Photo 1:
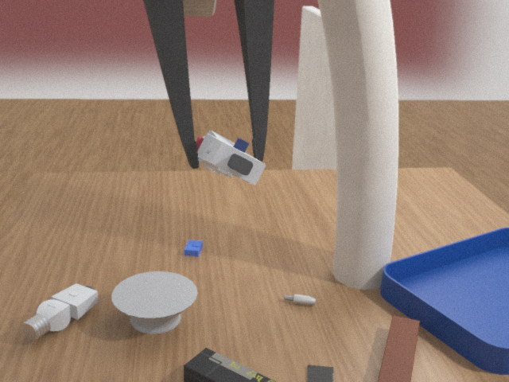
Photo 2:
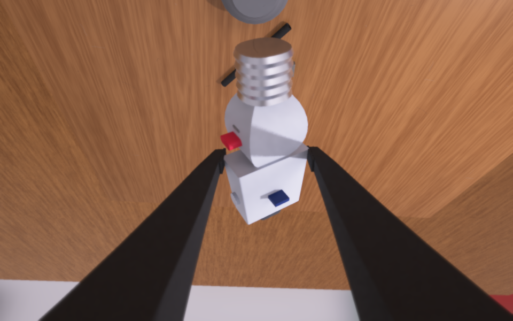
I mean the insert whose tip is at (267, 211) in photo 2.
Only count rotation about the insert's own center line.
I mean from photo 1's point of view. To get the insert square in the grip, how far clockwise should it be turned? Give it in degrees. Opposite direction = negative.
-30.1

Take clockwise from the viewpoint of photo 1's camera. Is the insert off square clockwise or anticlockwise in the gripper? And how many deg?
Clockwise, 30.1°

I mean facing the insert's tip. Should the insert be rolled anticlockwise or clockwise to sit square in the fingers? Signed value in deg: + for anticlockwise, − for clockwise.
30.1

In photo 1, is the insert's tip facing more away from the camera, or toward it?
Toward

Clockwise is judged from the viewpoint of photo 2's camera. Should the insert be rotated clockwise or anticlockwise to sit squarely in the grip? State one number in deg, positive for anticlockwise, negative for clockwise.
-30.1
